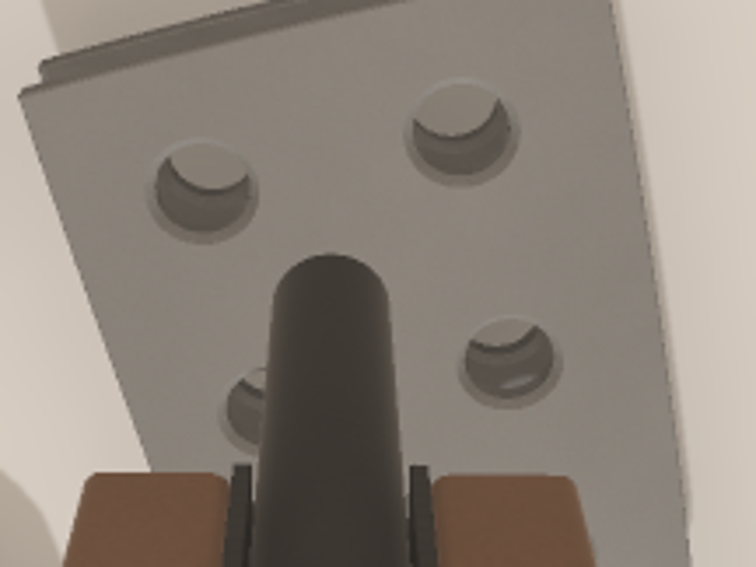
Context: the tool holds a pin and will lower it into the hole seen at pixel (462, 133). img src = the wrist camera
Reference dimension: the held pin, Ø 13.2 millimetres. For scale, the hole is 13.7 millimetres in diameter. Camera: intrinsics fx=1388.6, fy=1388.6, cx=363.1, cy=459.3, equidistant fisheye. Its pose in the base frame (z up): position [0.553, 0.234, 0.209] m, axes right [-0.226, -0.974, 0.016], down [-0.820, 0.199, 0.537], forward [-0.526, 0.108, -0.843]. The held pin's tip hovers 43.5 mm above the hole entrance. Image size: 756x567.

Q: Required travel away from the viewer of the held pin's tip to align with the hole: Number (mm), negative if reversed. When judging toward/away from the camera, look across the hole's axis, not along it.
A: -3.5
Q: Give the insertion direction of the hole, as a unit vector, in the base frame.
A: [0.00, 0.00, -1.00]
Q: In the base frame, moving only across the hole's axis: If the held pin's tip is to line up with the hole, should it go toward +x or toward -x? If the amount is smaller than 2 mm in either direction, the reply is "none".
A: none
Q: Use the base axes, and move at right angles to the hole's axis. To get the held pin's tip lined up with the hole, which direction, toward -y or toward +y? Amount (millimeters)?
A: 18.8 mm -y
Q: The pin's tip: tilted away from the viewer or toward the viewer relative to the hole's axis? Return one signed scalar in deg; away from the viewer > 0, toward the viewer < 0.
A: 0
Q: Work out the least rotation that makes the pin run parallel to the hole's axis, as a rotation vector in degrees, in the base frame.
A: [0, 0, 0]
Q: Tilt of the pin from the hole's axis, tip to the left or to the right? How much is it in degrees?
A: 0°
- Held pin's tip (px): (330,307)
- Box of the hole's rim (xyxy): [413, 86, 511, 178]
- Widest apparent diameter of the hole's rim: 99 px
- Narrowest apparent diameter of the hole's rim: 92 px
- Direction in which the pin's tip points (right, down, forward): [-0.02, -0.53, 0.85]
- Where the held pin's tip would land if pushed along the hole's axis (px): (332,171)
